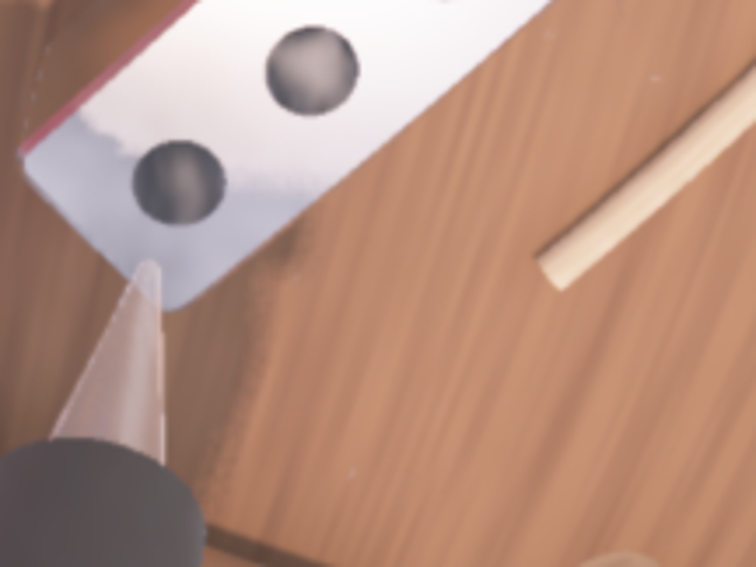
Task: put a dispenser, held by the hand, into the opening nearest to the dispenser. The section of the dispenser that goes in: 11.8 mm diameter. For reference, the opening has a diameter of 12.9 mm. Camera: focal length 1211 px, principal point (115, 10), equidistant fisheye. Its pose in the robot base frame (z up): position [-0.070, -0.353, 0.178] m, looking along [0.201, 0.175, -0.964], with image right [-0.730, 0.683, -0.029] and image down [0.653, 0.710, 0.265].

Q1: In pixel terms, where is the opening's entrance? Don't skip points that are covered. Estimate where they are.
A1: (179, 183)
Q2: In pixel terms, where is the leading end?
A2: (149, 270)
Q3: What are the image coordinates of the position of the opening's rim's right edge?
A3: (226, 182)
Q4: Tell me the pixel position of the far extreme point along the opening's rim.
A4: (179, 226)
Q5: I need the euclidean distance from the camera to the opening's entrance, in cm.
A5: 16.4 cm
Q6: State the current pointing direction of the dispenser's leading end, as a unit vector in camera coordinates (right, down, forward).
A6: [0.14, -0.32, 0.94]
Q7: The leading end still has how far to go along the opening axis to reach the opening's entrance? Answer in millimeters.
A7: 36 mm
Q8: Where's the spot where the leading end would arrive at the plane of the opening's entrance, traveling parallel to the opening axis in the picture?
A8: (150, 143)
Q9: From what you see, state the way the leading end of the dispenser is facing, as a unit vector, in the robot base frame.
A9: [-0.12, 0.03, -0.99]
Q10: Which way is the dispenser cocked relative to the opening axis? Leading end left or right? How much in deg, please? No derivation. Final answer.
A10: right, 7 deg
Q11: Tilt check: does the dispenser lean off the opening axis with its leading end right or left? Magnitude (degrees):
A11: right, 7 deg
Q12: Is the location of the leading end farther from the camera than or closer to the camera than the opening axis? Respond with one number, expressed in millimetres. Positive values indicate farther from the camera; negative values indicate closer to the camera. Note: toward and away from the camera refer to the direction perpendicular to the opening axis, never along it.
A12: -6
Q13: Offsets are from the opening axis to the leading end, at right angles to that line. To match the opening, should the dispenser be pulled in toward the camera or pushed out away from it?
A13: Pushed out
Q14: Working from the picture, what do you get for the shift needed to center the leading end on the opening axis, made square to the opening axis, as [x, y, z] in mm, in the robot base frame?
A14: [1.0, 6.9, 0.0]
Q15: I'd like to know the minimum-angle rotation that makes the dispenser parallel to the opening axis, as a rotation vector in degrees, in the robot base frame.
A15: [-2, -7, 0]
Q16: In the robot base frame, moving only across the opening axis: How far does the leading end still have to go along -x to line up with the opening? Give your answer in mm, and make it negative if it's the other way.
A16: -1
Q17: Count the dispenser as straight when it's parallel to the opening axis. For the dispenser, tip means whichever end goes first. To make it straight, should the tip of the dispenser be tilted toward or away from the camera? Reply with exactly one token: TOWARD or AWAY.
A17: AWAY
